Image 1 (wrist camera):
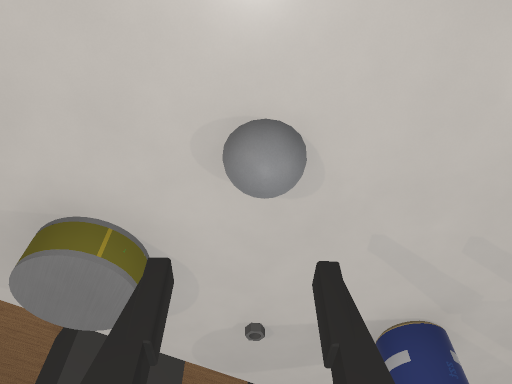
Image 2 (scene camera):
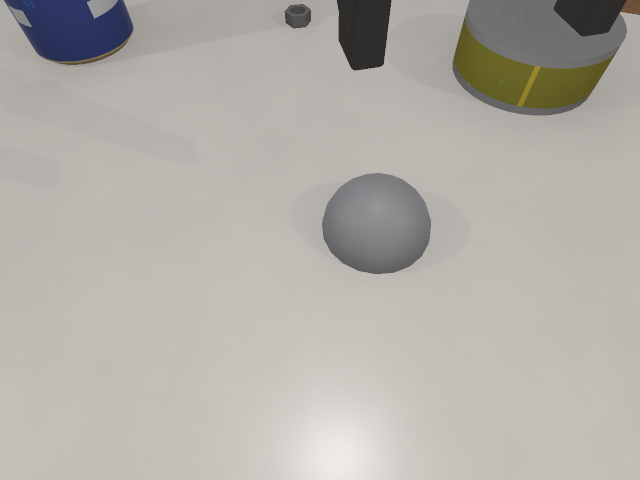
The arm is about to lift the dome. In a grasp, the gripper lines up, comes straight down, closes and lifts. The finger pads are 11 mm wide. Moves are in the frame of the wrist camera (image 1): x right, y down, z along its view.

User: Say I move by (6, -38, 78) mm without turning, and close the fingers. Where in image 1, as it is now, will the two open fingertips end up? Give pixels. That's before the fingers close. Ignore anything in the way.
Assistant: (214, 174) and (303, 177)

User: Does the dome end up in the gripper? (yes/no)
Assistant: no

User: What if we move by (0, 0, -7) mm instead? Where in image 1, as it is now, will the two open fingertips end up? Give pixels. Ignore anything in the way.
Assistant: (168, 274) and (317, 277)

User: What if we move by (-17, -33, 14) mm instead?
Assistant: (138, 179) and (266, 183)
